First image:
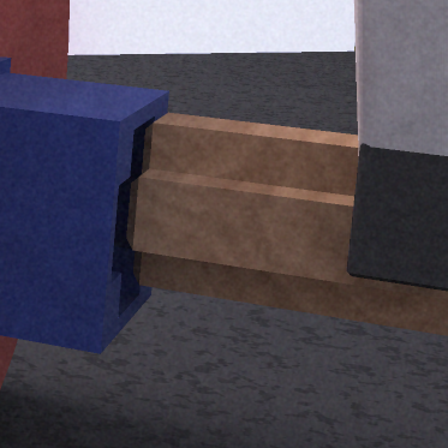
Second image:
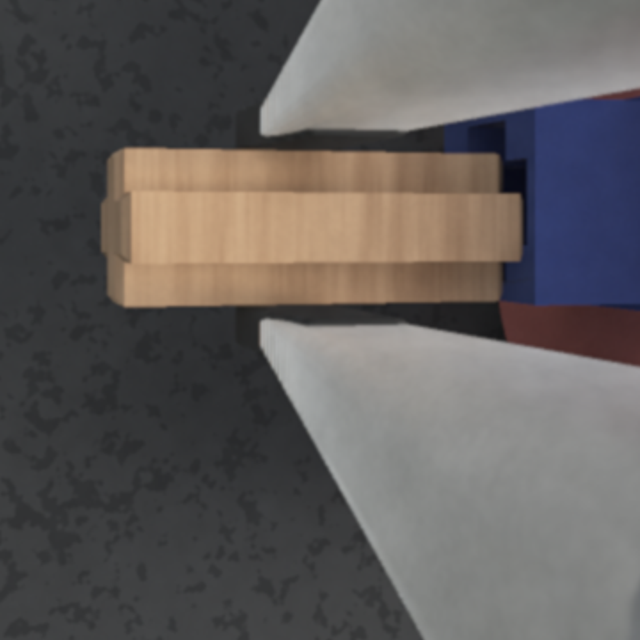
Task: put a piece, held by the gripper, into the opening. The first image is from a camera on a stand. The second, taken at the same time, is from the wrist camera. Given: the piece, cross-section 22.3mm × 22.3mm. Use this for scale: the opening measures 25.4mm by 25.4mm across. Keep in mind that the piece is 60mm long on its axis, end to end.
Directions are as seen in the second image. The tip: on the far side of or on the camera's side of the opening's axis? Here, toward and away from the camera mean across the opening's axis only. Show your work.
The second image: tip at [490, 227], opening at [485, 203]
The first image: tip at [145, 196], opening at [136, 215]
Let g be the gap along the axis, d the offset away from the second image's camera, and s the offset downward in the second image
s ≈ 3.8 mm
In the second image it looks -0.8 mm out along the axis: 0.89 g + 0.46 d - 0.01 s = -0.8
In the first image it looks -2.7 mm across the axis (down is positive): 0.98 d - 0.22 s = -2.7
Solving: g = 0.1 mm, d = -1.9 mm
So: camera's side
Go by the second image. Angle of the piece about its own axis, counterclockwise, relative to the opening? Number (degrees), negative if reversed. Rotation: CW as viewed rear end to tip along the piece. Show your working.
Across its tip, its midline runs from [490, 164] to [490, 291]
Matched to the opening, that would run from [490, 164] to [490, 291]
So it's rolled about 0°
So: 0
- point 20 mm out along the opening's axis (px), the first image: [289, 237]
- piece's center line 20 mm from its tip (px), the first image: [296, 217]
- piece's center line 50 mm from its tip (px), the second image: [178, 227]
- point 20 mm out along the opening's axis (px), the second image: [367, 203]
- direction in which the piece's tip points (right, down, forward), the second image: [0.97, 0.00, 0.22]
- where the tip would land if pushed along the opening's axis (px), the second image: [491, 227]
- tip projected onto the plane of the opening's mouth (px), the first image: [144, 196]
